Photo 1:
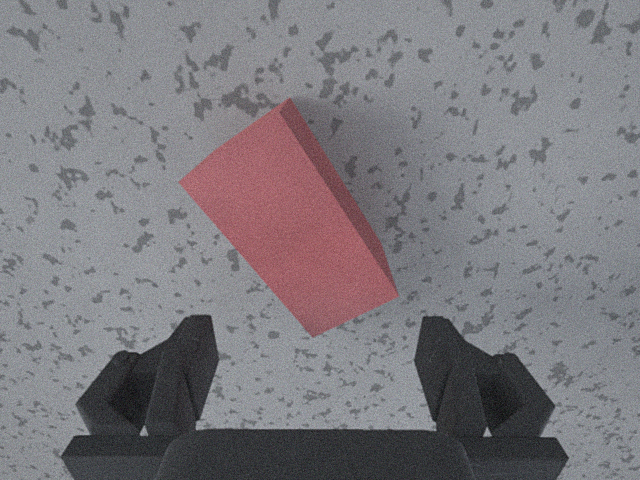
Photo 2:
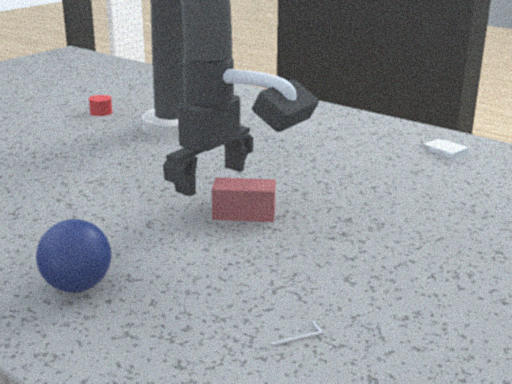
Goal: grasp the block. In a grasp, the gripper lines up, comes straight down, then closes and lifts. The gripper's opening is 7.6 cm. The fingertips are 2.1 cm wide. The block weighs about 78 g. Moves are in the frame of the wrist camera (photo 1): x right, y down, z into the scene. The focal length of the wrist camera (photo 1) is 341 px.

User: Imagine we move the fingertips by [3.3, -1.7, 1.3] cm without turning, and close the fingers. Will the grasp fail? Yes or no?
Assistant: Yes

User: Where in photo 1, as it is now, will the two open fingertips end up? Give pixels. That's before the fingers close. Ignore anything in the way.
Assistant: [304, 287] and [486, 289]

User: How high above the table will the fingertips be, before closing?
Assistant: 1.3 cm
